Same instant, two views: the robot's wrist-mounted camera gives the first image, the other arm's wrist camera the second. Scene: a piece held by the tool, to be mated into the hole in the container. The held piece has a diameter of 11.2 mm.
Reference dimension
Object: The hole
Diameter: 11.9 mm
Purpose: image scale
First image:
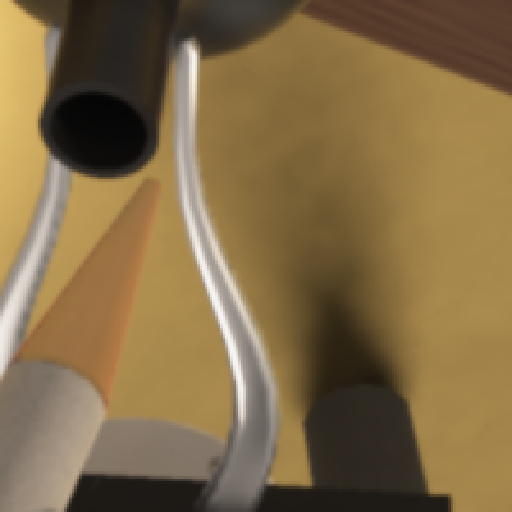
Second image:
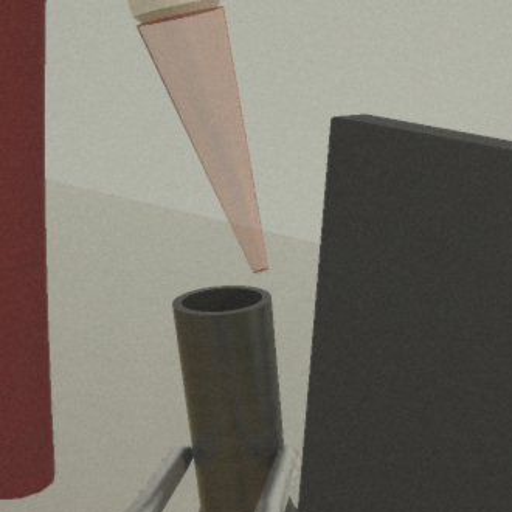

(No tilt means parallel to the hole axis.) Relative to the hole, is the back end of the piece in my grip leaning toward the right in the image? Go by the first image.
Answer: No
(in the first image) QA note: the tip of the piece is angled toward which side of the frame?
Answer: Right
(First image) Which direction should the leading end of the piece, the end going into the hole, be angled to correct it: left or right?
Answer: left
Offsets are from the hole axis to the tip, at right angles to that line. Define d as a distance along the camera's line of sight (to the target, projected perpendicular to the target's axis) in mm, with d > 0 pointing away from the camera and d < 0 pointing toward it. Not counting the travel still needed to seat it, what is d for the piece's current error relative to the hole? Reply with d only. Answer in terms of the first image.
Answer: 2.2
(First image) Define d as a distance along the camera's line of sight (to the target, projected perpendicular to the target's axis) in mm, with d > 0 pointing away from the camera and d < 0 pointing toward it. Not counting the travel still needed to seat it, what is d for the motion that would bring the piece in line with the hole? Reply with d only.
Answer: -2.2
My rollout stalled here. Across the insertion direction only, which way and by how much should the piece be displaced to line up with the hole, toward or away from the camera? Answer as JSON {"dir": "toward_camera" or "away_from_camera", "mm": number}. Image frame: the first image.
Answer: {"dir": "toward_camera", "mm": 2.2}
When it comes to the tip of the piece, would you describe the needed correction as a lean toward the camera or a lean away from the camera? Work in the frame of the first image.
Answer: Away
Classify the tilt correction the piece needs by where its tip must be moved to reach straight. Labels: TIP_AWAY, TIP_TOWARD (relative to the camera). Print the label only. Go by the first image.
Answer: TIP_AWAY
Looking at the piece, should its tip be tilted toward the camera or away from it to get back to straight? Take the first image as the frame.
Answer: away
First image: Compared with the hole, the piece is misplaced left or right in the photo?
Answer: Right
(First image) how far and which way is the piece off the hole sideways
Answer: 7.4 mm right
